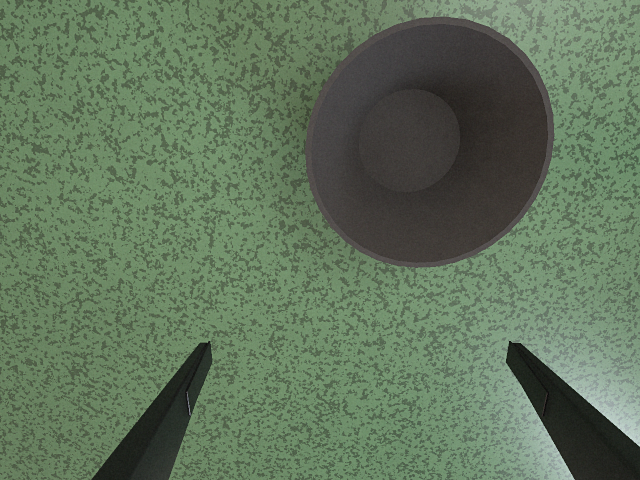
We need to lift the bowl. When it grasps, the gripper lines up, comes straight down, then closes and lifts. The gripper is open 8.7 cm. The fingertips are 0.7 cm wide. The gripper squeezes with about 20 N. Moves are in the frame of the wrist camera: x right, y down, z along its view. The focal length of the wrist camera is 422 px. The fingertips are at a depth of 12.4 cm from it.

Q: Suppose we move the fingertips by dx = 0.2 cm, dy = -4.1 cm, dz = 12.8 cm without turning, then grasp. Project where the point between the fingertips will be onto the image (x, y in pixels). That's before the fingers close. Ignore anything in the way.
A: [343, 225]

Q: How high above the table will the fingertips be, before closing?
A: 6.9 cm

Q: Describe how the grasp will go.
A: The fingers miss it, and close on air.
